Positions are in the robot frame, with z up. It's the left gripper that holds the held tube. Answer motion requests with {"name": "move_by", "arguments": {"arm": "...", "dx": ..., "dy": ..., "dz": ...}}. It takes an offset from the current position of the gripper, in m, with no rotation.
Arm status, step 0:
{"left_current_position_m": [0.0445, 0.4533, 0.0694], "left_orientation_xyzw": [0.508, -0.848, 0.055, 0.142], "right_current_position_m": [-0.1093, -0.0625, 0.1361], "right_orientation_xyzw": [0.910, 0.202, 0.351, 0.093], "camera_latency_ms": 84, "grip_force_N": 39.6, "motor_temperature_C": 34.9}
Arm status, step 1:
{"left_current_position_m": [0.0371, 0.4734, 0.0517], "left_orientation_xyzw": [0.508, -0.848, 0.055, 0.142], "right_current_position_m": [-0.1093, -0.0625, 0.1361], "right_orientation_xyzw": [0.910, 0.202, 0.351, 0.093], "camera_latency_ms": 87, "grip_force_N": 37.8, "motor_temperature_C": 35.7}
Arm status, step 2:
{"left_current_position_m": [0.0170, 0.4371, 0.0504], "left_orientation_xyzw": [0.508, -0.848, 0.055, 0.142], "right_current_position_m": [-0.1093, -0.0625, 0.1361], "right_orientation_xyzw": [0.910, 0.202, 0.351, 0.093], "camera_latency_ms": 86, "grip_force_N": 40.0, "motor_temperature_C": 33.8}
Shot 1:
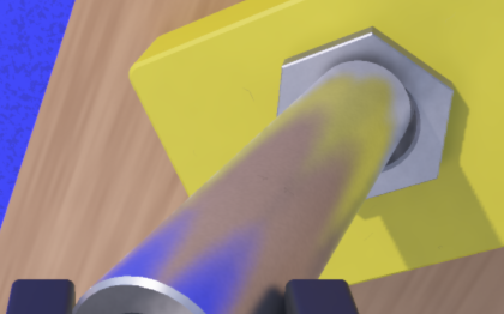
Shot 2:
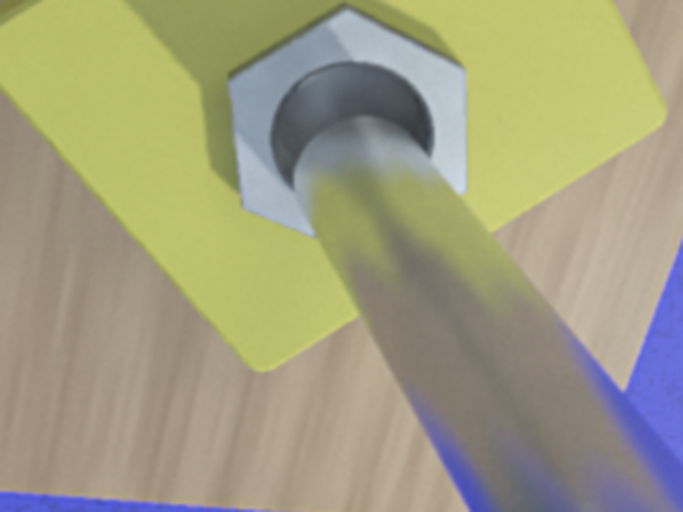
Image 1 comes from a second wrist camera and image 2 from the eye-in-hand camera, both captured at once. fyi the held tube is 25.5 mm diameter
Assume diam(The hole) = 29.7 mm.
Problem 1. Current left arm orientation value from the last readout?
[0.508, -0.848, 0.055, 0.142]

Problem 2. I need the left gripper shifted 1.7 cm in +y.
{"name": "move_by", "arguments": {"arm": "left", "dx": 0.0000, "dy": 0.0170, "dz": 0.0000}}
